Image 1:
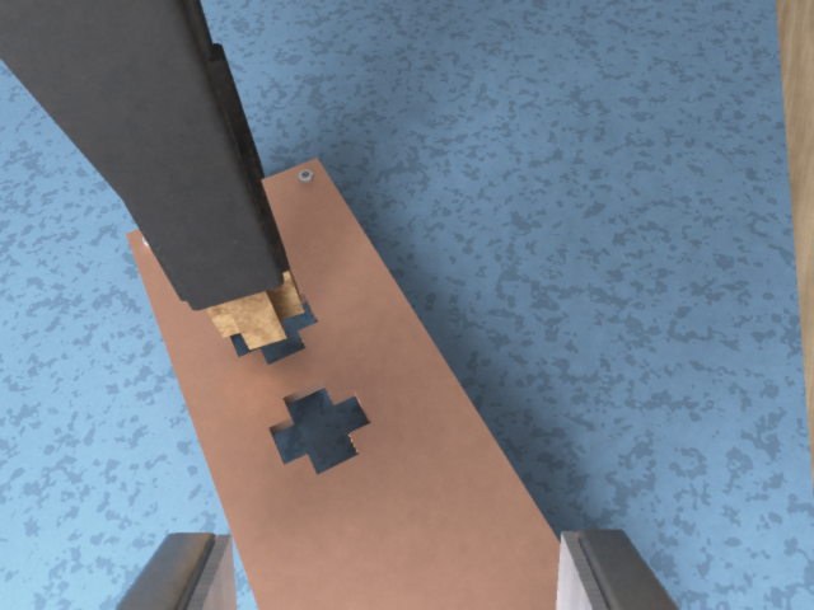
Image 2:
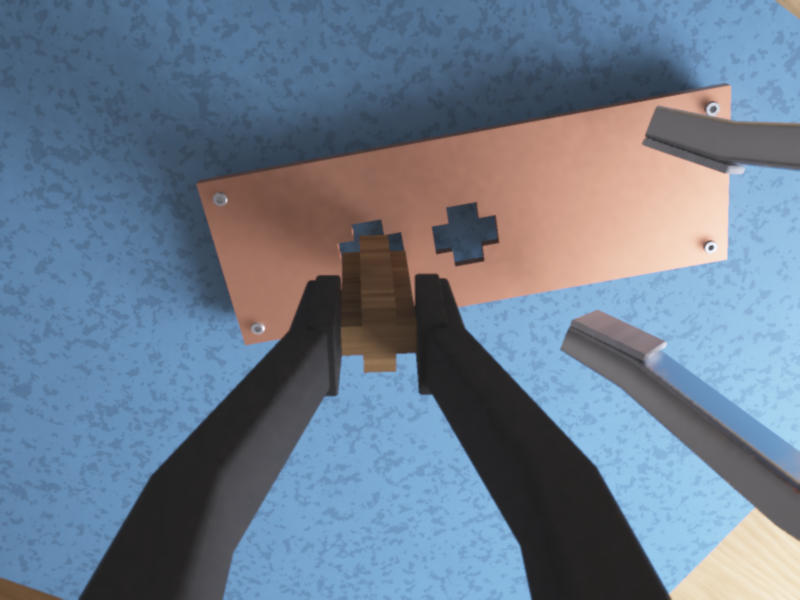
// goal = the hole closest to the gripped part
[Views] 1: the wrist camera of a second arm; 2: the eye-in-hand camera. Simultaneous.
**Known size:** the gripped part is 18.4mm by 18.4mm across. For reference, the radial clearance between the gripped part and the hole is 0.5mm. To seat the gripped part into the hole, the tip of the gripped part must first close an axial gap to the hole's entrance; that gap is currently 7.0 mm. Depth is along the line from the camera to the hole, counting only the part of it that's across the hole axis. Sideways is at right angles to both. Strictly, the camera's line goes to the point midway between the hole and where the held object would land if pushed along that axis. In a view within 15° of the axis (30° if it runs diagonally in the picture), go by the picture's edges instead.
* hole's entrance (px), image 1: [272, 324]
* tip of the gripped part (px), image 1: [260, 310]
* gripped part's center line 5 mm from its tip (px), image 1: [254, 297]
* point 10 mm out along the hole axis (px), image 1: [261, 299]
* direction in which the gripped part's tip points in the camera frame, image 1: [0.09, 0.56, 0.83]
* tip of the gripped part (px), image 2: [374, 264]
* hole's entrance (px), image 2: [372, 251]
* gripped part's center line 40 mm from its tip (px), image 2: [378, 332]
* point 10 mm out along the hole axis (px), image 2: [372, 265]
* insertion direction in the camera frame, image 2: [-0.06, -0.44, 0.90]
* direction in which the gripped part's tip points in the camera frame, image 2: [-0.06, -0.46, 0.89]
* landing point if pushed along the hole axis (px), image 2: [373, 255]
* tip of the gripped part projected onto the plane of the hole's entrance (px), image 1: [267, 327]

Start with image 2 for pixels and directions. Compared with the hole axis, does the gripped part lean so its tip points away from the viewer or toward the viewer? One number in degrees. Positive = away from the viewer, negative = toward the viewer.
-1

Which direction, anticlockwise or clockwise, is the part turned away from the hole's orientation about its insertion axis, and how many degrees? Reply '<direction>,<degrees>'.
clockwise,9

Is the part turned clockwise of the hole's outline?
Yes.

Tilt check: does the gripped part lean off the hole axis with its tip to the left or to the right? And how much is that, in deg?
0 deg

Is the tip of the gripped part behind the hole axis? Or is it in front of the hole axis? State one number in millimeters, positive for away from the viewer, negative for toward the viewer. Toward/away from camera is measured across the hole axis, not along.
1.1

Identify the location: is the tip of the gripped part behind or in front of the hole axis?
behind

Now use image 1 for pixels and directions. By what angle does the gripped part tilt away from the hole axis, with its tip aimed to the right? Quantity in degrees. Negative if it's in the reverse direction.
1

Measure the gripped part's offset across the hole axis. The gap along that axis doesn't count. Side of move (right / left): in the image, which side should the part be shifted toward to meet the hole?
Right

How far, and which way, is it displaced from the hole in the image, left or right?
1.1 mm left
